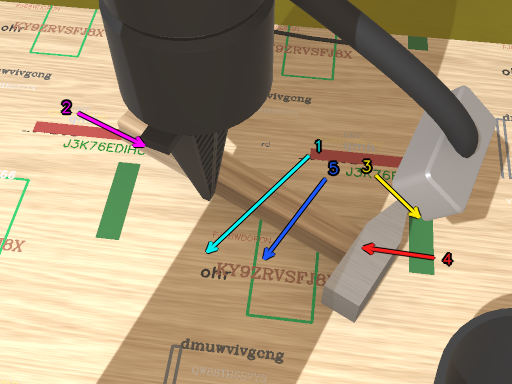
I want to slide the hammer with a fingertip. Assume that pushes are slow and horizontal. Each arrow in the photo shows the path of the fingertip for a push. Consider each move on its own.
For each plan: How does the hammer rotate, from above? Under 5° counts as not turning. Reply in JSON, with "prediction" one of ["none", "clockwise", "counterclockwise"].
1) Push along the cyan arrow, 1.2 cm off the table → {"prediction": "counterclockwise"}
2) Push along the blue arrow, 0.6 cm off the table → {"prediction": "counterclockwise"}
